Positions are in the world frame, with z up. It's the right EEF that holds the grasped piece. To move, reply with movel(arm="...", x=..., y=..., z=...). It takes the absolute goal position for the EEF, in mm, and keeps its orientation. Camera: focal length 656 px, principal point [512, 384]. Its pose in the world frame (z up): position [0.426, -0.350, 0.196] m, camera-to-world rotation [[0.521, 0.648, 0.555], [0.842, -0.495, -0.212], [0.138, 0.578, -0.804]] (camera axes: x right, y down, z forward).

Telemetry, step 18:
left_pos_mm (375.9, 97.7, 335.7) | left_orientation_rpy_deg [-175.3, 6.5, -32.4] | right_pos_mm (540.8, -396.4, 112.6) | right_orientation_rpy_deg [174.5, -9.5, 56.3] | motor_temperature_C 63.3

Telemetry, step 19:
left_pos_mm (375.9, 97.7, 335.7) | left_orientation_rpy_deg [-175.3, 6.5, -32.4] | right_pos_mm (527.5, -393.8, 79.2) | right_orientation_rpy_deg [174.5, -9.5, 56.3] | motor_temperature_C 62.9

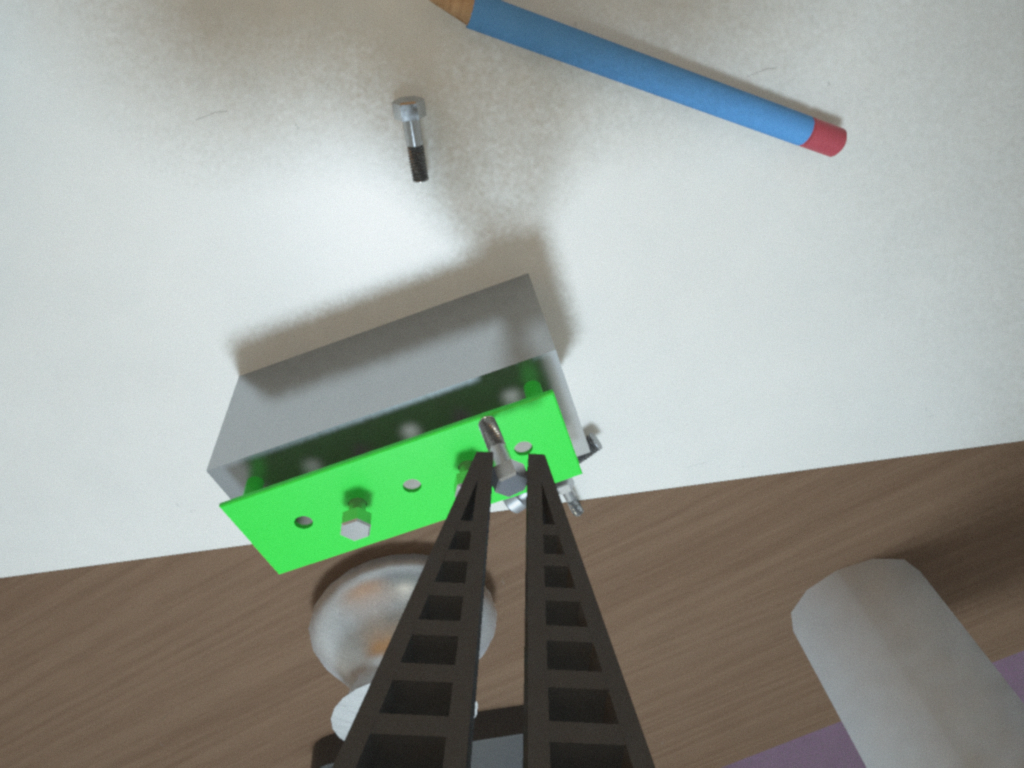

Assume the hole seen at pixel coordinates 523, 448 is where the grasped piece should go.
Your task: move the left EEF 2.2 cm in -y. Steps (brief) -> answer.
Now at (375.9, 97.7, 335.7)
Move by (0.0, -22.0, 0.0)
x: 375.9 + 0.0 = 375.9
y: 97.7 - 22.0 = 75.7
z: 335.7 + 0.0 = 335.7
Answer: movel(arm="left", x=375.9, y=75.7, z=335.7)
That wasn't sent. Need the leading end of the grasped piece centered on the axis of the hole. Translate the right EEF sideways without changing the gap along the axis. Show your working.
Now at (527.5, -393.8, 79.2)
Move by (16.1, 2.1, 0.0)
x: 527.5 + 16.1 = 543.6
y: -393.8 + 2.1 = -391.7
z: 79.2 + 0.0 = 79.2
Answer: movel(arm="right", x=543.6, y=-391.7, z=79.2)
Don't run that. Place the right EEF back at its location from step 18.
movel(arm="right", x=540.8, y=-396.4, z=112.6)
